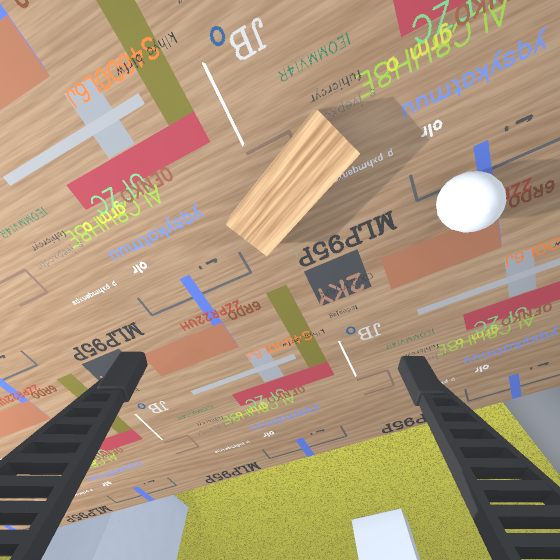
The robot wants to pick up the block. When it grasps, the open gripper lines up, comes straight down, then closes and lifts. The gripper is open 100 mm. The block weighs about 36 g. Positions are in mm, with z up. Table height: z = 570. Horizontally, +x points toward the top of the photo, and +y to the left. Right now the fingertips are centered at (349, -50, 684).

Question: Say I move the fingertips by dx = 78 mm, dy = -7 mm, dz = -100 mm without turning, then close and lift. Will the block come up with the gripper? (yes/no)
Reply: no

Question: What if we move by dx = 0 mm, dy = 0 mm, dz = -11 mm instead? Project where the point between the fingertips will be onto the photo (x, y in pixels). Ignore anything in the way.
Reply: (274, 342)

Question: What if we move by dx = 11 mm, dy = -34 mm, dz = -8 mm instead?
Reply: (358, 324)

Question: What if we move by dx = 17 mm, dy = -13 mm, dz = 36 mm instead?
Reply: (318, 408)

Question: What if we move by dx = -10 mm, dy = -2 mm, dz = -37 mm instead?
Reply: (278, 323)
